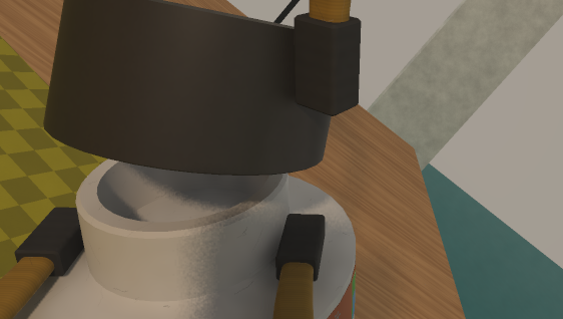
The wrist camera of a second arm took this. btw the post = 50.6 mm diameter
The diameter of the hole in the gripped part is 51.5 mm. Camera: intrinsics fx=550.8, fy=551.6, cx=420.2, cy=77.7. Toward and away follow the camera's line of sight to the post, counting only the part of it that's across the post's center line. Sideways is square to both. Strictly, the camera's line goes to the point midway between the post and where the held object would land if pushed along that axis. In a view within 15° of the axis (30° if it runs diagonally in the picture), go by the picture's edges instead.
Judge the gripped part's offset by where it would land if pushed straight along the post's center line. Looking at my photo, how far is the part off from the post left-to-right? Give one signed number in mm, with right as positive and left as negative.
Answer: +2.6 mm
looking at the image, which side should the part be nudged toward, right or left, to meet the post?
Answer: left
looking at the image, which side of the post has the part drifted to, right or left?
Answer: right
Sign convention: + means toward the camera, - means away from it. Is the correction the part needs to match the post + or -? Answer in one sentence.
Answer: The correction is -.
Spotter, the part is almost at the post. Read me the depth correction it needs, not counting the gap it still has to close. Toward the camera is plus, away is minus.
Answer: -19.2 mm
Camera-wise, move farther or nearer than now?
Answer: Farther
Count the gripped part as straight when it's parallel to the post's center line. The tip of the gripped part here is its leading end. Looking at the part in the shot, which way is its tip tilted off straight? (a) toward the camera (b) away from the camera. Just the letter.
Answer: a
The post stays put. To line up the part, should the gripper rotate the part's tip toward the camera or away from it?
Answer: Rotate the tip 13° away from the camera.
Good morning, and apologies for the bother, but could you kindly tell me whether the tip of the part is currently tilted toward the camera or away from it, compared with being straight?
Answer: Toward
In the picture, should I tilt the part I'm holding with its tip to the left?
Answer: No
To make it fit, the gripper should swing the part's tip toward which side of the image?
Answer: Right
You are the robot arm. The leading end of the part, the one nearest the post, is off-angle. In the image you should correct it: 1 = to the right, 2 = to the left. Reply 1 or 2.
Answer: 1
